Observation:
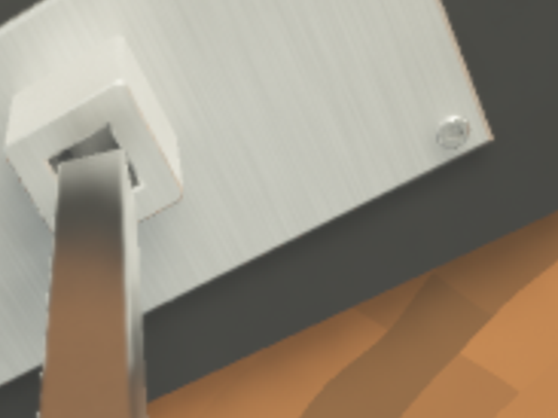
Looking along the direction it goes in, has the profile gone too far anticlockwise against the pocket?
No
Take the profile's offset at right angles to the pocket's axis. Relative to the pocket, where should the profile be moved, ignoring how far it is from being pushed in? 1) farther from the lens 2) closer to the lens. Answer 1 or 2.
1
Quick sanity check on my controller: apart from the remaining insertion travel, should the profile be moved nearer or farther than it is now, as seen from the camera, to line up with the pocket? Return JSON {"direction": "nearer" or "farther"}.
{"direction": "farther"}
